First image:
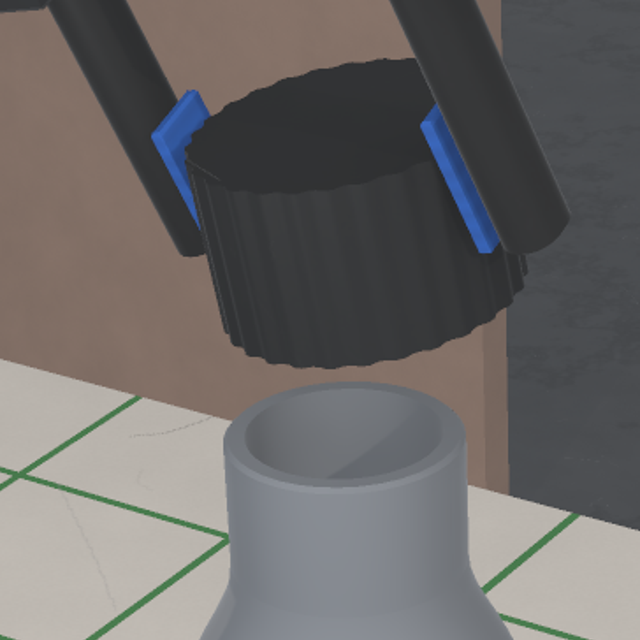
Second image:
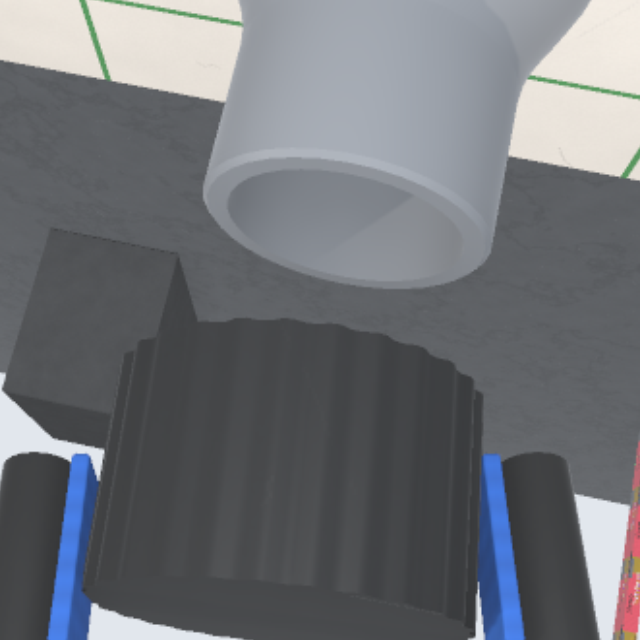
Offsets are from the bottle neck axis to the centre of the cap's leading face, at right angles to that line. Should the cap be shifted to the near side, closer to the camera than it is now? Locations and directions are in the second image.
Yes
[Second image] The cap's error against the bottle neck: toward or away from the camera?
Away
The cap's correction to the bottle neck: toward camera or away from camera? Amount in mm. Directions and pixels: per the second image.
Toward camera, 6.4 mm.
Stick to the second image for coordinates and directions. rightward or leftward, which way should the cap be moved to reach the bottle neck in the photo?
rightward
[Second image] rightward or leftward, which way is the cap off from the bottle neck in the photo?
leftward
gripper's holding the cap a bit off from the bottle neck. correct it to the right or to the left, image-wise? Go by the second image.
to the right
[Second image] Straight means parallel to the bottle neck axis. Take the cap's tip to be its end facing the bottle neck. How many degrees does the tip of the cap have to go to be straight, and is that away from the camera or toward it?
6°, toward the camera
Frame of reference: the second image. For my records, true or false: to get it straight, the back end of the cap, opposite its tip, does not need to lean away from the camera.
False
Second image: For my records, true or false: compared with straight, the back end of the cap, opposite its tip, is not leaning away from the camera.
True
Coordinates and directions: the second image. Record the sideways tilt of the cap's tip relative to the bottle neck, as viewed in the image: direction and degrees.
Left, 6°
